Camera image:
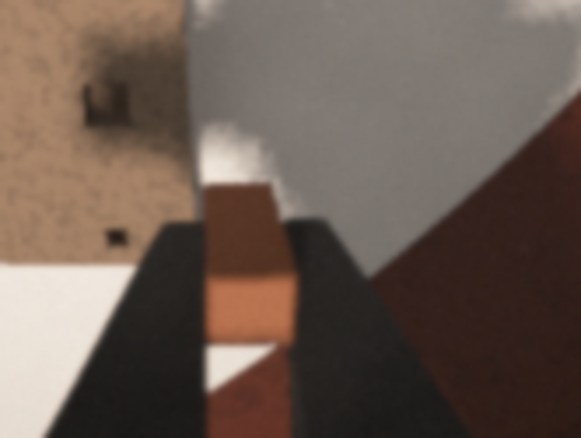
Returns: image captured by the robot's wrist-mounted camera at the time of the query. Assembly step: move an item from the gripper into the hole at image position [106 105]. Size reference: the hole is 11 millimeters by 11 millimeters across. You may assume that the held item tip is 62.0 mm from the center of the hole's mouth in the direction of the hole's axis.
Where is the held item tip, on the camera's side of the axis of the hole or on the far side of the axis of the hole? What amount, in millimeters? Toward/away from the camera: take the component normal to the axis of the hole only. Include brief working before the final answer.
Leading end at (237, 211), hole at (106, 105)
Gap along the axis ≈ 62.0 mm
Pushed straight in, it lands at (221, 102)
Its miss has a component of 15.0 px towards the camera
Scale that way ≈ 4.0 px/mm
Offset = 15.0 / 4.0 = 3.8 mm
Final answer: 3.8 mm to the camera's side
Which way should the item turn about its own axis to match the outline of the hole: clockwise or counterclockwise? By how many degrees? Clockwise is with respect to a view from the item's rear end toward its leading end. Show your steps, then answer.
Across its leading end, its midline runs from (207, 211) to (266, 210)
Matched to the hole, that would run from (207, 213) to (266, 209)
So it's rolled about 3° clockwise
Final answer: 3° counterclockwise
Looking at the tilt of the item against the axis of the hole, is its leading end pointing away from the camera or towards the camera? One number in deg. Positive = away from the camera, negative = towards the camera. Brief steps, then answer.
If it were straight, the item would be seen about 25° from end-on
It's seen about 25° from end-on
Its rear end leans 25 - 25 = 0°
Final answer: 0
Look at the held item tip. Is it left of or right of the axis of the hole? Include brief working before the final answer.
Leading end at (237, 211), hole at (106, 105)
Gap along the axis ≈ 62.0 mm
Pushed straight in, it lands at (221, 102)
Its miss has a component of 114.6 px right
Scale that way ≈ 4.25 px/mm
Offset = 114.6 / 4.25 = 27.0 mm
Final answer: right
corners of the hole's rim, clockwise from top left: (81, 83), (128, 82), (131, 126), (85, 127)
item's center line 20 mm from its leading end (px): (245, 270)
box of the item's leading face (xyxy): [207, 184, 267, 237]
